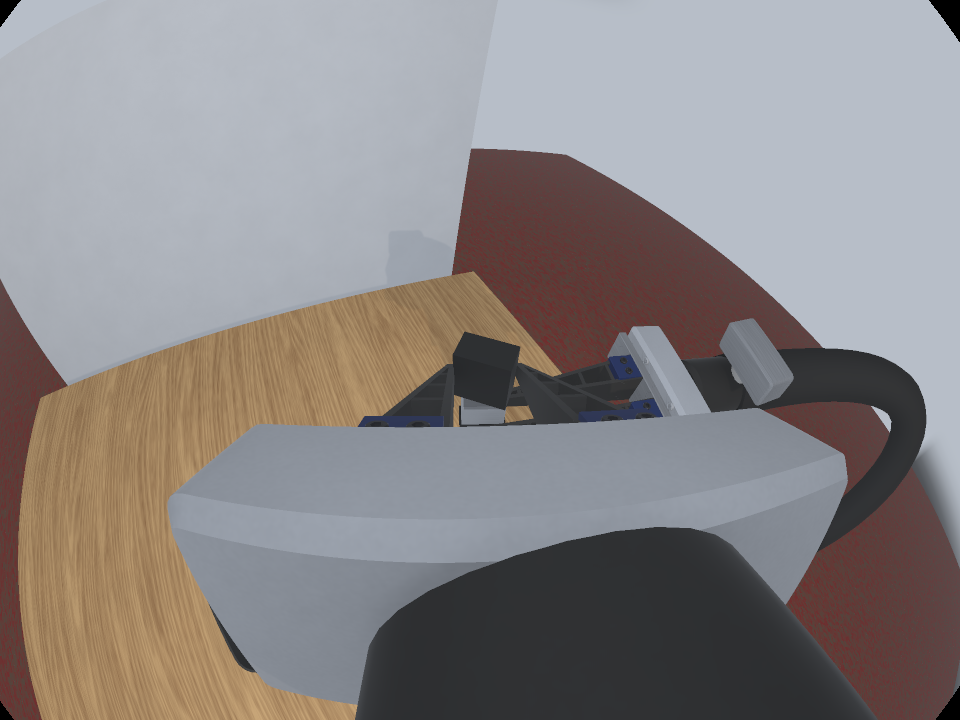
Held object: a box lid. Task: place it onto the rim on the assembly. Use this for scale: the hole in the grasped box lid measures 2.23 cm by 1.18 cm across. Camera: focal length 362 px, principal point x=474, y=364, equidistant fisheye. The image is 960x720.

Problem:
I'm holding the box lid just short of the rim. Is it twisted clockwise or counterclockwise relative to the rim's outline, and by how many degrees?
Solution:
Clockwise, 22 degrees.

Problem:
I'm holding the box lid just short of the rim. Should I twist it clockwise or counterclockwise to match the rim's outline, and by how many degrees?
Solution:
Counterclockwise, 22 degrees.

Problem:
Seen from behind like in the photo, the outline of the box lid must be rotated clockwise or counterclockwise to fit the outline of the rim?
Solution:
counterclockwise

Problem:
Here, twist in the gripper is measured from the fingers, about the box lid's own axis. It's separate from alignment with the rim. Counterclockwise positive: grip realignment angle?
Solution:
+22°

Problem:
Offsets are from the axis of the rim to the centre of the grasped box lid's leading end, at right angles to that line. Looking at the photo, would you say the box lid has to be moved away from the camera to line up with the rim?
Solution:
Yes

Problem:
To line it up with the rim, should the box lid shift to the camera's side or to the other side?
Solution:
the other side
